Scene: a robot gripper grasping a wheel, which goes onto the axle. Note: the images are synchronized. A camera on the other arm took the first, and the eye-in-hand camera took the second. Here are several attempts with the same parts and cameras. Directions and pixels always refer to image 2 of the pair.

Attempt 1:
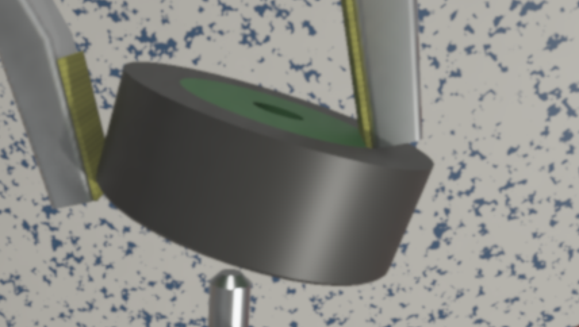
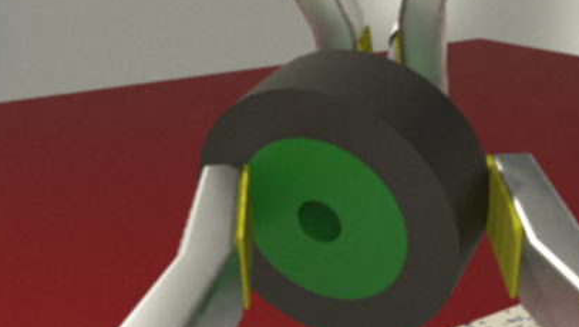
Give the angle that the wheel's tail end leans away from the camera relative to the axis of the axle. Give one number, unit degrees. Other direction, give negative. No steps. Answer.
4
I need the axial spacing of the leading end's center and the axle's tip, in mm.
10.6 mm

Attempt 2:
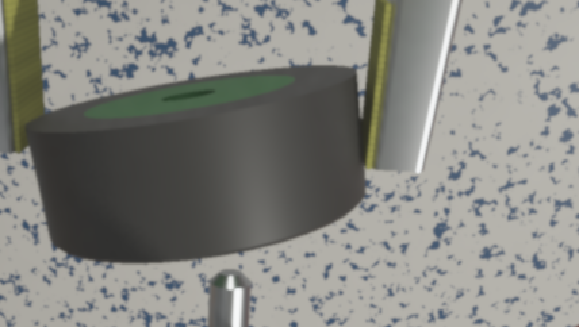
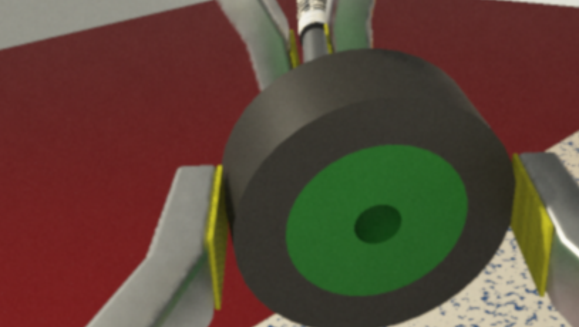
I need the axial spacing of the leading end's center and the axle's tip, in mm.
13.0 mm
